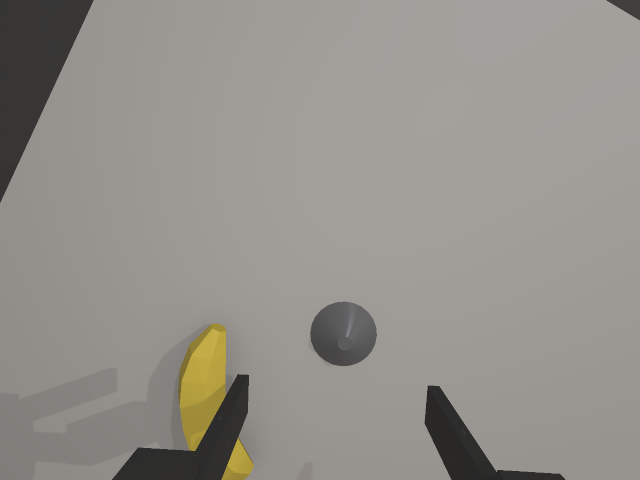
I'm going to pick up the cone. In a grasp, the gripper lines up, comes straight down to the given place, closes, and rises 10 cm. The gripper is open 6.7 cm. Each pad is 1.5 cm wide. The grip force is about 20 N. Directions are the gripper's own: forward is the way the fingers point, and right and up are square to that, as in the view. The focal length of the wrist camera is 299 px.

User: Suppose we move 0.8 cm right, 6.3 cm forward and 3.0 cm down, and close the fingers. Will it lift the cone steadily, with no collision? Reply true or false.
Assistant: false
